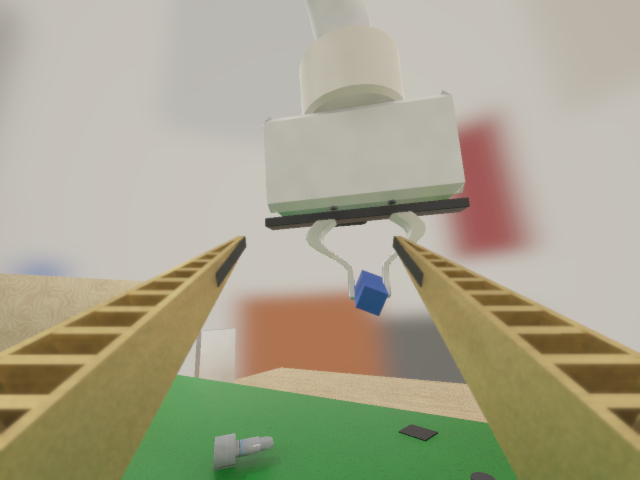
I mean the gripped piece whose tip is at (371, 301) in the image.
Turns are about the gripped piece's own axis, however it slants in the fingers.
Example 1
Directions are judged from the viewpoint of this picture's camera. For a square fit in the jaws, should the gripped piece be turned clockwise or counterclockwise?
Counterclockwise
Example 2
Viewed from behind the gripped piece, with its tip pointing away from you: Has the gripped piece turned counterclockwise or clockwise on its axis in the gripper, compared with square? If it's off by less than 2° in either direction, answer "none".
Counterclockwise
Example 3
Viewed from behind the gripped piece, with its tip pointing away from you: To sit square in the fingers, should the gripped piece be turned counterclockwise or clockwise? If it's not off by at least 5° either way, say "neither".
Clockwise
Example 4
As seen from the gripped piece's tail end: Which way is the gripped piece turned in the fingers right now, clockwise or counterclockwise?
Counterclockwise
